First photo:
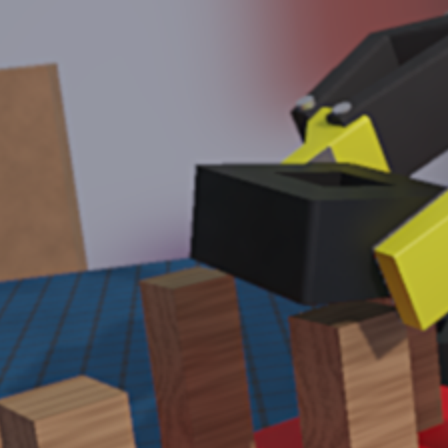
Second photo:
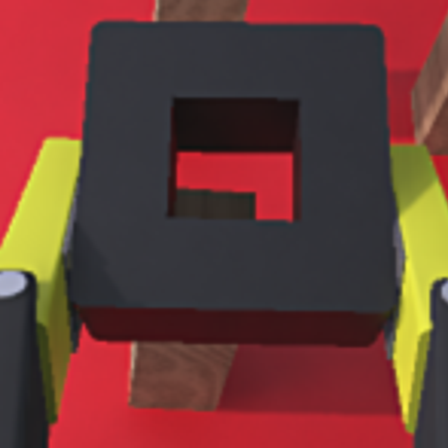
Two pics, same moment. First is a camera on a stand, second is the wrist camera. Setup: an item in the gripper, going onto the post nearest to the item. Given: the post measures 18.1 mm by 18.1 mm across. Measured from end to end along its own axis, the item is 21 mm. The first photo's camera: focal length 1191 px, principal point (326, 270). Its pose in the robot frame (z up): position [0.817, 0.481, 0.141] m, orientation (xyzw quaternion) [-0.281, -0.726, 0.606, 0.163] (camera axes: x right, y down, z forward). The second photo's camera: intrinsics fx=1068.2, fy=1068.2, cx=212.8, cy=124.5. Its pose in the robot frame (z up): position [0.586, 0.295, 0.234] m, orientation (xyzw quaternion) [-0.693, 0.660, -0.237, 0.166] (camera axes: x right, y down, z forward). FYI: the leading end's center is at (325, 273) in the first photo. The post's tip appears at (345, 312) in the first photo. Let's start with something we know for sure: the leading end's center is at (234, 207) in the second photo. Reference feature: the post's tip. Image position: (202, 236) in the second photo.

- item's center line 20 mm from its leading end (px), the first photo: (333, 182)
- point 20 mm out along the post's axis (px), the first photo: (336, 221)
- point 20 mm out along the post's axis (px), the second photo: (215, 175)
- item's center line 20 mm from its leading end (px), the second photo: (235, 159)
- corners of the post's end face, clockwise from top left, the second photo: (150, 185), (256, 192), (256, 290), (144, 283)
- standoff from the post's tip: 8 mm
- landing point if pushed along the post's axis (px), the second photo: (227, 231)
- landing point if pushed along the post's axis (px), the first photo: (329, 310)
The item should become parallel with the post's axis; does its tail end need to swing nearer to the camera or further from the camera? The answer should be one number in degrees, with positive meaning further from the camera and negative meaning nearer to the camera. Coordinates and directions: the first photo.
0
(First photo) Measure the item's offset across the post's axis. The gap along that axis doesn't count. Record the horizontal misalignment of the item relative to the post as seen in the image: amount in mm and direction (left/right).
4 mm left
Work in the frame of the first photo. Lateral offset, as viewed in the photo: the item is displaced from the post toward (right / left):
Left
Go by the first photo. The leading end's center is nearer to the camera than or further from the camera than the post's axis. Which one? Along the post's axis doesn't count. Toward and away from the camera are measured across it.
further
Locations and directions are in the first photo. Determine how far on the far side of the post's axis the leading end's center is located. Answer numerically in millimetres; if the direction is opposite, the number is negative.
+3
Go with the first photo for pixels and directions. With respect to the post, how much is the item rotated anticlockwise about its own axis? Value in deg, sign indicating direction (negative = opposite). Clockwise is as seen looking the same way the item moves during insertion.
0
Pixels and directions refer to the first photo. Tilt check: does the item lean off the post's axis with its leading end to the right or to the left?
left
